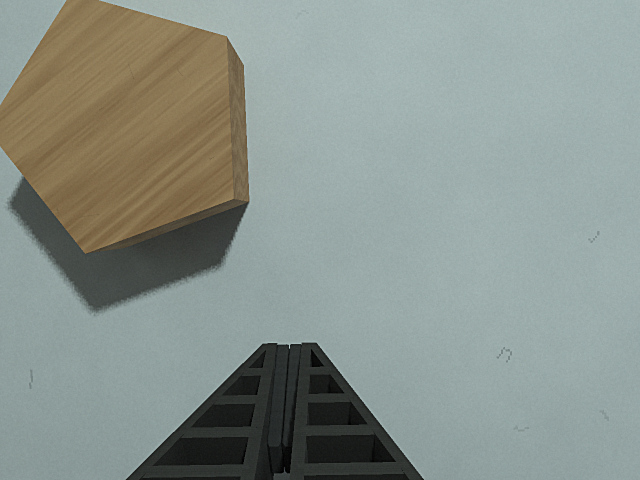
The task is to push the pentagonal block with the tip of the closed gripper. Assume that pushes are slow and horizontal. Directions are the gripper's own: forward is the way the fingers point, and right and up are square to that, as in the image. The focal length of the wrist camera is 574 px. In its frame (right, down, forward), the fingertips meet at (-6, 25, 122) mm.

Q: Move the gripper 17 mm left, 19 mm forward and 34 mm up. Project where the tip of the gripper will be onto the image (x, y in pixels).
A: (202, 176)

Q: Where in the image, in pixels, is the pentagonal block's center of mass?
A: (138, 130)

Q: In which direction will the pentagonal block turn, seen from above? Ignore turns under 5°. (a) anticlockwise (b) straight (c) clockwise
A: a
